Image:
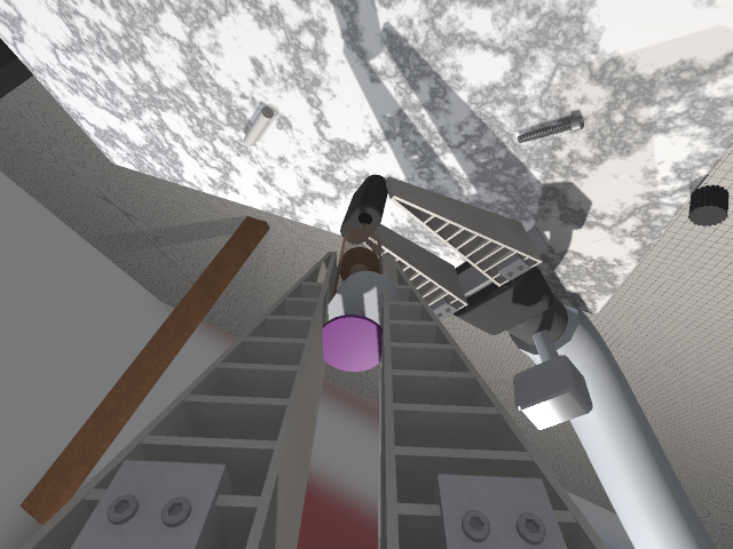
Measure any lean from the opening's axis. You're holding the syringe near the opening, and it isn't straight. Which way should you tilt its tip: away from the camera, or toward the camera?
toward

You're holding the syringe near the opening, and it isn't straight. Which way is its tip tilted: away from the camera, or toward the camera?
away

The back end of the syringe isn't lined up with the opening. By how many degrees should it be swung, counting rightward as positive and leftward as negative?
-4.5°

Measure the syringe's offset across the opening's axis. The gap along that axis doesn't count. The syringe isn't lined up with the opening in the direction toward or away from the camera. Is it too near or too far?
Too far

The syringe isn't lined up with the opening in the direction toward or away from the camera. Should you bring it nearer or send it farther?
Nearer
